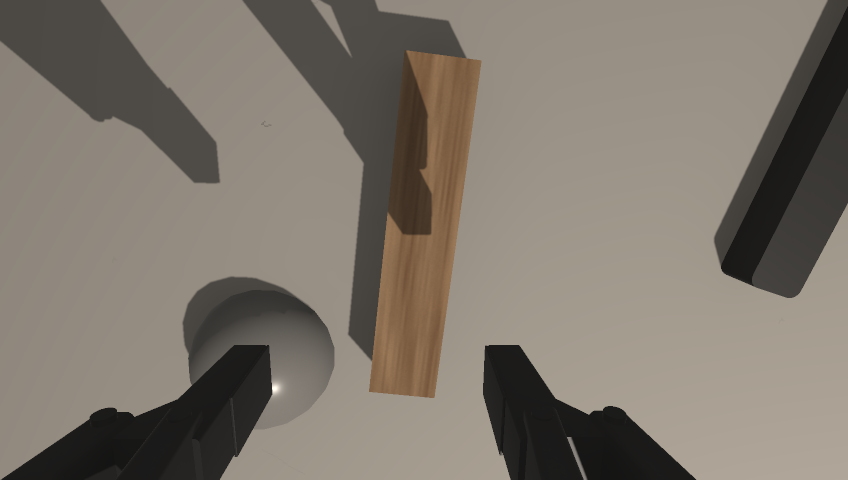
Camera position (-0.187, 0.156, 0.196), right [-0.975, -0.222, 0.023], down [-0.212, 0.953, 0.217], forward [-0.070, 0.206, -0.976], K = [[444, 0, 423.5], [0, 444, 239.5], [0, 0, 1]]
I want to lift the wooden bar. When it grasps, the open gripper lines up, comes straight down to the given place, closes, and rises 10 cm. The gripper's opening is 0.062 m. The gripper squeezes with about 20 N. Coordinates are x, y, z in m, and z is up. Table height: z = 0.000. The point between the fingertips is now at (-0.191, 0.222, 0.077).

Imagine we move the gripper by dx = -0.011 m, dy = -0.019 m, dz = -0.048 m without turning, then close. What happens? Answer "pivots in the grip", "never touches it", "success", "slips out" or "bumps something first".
never touches it

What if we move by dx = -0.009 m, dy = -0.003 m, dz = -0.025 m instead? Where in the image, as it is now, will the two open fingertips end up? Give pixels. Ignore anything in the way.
(320, 330) and (498, 330)

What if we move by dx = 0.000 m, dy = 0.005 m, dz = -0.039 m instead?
(301, 329) and (465, 329)
